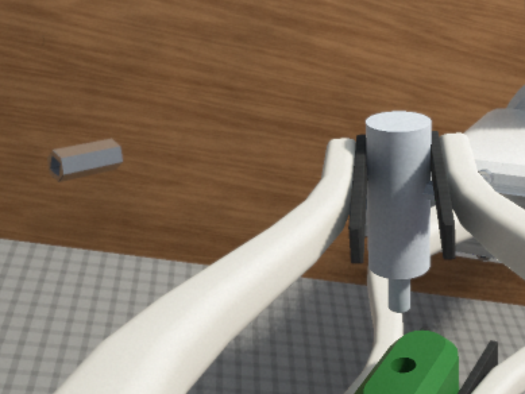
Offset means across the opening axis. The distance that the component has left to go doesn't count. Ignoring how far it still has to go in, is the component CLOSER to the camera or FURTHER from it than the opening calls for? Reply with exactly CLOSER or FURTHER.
FURTHER
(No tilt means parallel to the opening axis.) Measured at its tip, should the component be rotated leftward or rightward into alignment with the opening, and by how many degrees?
Rightward, 2°
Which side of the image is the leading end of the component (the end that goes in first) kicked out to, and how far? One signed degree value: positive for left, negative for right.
2°
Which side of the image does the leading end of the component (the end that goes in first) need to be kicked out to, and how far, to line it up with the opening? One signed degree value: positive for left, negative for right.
-2°
